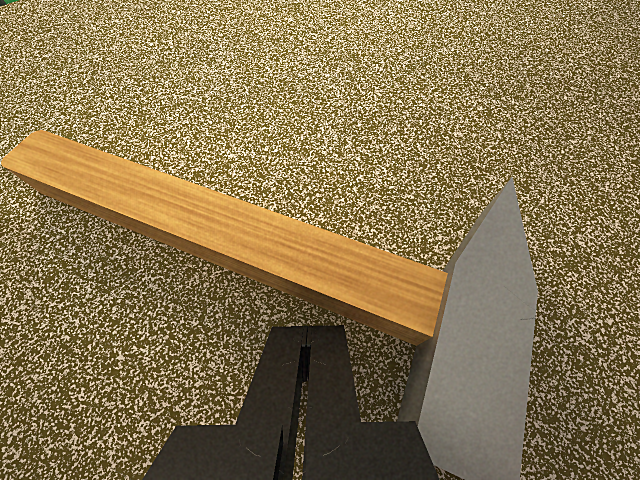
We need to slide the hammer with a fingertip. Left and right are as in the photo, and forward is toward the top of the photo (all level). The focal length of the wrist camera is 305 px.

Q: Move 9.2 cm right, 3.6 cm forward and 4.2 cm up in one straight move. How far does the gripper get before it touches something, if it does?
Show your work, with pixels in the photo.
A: Path of the gripper's tip: (308, 341) to (565, 215)
Height above the table: 0.6 cm to 4.8 cm
After 1.0 cm, a finger hits the hammer at (365, 315).
Answer: About 1.0 cm

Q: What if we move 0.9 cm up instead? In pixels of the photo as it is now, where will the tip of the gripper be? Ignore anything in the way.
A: (307, 338)

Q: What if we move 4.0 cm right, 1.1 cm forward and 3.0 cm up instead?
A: (418, 295)

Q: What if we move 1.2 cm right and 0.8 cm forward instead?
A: (336, 323)
